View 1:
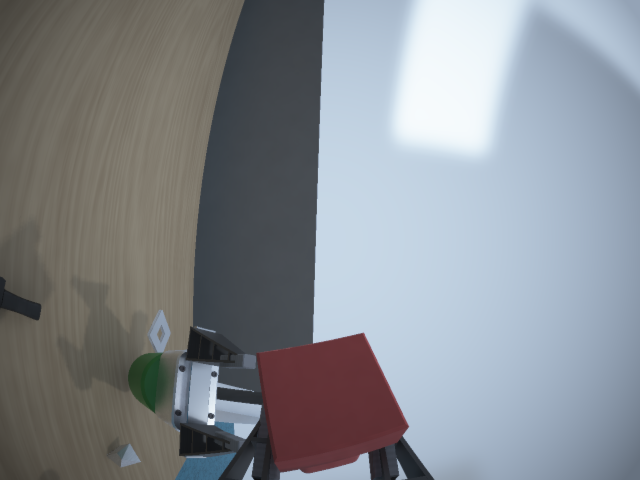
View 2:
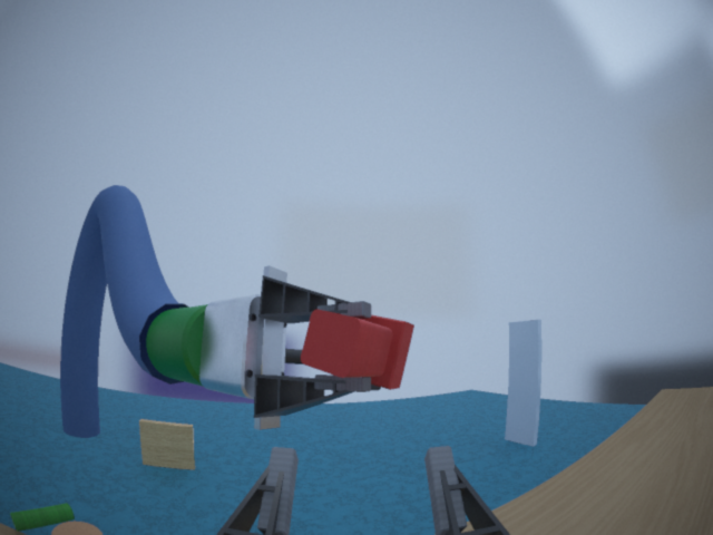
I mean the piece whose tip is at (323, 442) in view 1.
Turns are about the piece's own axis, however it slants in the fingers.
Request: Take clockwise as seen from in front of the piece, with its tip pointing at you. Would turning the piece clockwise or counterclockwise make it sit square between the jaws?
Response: counterclockwise
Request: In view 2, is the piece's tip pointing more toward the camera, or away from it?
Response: toward
